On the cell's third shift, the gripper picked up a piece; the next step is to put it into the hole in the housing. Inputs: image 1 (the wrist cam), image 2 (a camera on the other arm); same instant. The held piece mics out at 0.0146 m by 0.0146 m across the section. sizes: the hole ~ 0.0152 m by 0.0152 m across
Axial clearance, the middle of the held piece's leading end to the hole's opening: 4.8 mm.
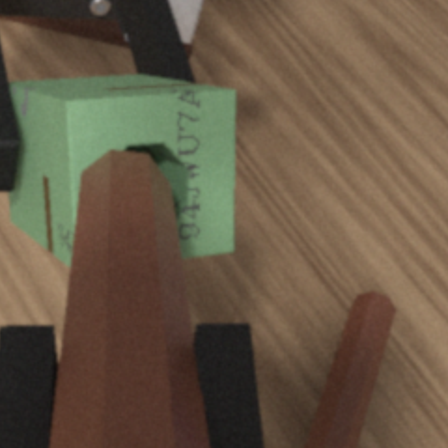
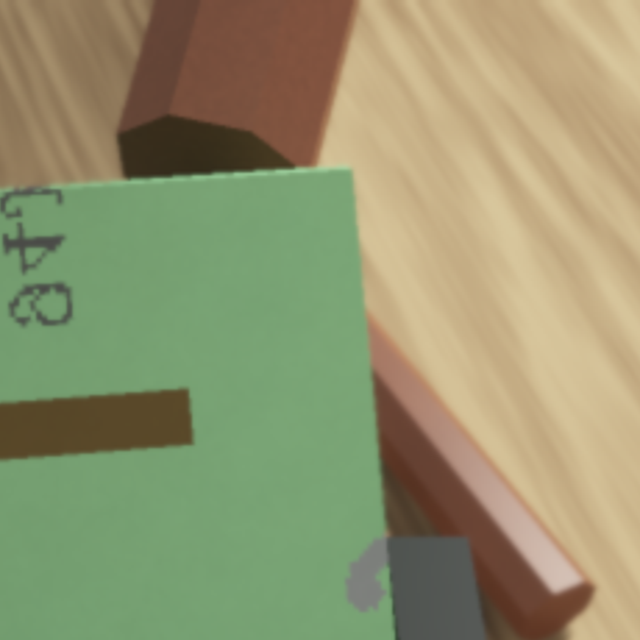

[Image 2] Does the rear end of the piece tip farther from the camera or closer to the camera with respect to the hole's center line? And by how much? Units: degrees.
10 degrees farther
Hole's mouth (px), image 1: [147, 190]
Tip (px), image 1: [123, 195]
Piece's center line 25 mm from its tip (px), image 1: [124, 253]
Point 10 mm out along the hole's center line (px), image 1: [170, 200]
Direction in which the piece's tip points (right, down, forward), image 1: [-0.02, -0.53, 0.85]
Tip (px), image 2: [212, 175]
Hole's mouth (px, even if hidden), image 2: [137, 246]
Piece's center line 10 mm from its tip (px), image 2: [244, 58]
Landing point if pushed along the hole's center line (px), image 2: [217, 238]
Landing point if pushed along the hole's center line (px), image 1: [113, 191]
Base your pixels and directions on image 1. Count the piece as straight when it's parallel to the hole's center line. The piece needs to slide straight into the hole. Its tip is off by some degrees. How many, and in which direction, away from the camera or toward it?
15 degrees, away from the camera.
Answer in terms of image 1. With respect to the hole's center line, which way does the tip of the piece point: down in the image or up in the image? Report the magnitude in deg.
16 degrees up
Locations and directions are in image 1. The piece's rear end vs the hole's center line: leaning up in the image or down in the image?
Down
